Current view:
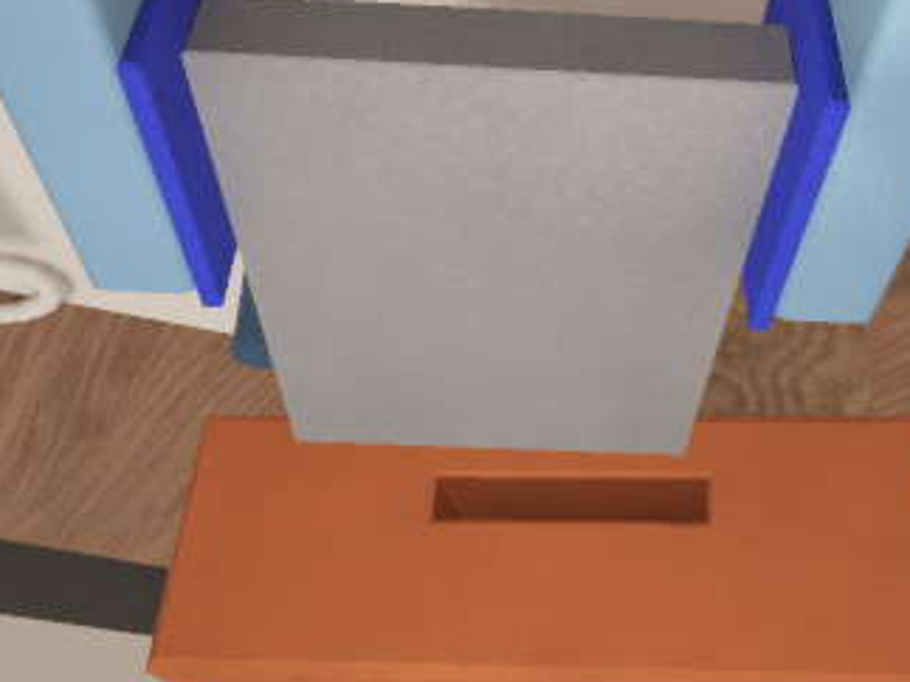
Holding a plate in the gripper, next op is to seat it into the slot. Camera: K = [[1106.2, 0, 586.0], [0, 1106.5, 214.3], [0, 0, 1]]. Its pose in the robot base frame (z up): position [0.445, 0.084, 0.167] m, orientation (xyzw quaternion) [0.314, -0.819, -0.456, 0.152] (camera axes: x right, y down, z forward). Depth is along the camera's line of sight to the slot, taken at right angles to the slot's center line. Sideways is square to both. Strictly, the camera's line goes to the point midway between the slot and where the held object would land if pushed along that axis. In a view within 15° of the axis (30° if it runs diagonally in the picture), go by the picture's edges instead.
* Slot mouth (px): (569, 497)
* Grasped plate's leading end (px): (493, 422)
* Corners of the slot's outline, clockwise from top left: (435, 474), (708, 476), (709, 521), (430, 518)
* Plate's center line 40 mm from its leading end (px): (496, 135)
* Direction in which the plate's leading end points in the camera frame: [-0.07, 0.62, 0.79]
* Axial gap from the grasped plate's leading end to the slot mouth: 43.8 mm
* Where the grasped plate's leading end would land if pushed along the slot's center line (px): (548, 554)

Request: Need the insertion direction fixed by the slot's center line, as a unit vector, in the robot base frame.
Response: [-0.72, 0.69, 0.00]

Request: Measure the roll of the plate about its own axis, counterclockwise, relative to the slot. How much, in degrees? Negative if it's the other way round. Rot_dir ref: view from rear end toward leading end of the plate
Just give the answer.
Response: +2

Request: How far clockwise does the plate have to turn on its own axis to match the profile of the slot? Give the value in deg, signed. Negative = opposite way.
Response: +2

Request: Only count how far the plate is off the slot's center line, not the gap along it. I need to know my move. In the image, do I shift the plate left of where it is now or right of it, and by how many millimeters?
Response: Right of it, 5.0 mm

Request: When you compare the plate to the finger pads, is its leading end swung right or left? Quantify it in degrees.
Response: 0 degrees

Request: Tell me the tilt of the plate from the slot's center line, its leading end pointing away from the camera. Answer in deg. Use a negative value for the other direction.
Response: -2

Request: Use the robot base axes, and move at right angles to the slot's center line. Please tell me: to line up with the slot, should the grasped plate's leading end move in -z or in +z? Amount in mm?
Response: -z, 7.4 mm

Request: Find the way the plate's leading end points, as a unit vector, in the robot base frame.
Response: [-0.60, 0.80, 0.10]

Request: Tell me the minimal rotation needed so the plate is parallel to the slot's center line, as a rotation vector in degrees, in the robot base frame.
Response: [-4, -4, 9]

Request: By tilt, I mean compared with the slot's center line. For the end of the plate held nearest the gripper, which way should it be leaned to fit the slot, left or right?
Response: left

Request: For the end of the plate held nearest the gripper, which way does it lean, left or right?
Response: right

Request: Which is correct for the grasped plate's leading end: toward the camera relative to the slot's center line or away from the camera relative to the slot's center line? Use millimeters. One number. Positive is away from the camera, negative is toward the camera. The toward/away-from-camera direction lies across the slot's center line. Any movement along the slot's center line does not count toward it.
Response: -6.0

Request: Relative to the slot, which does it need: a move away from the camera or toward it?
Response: away
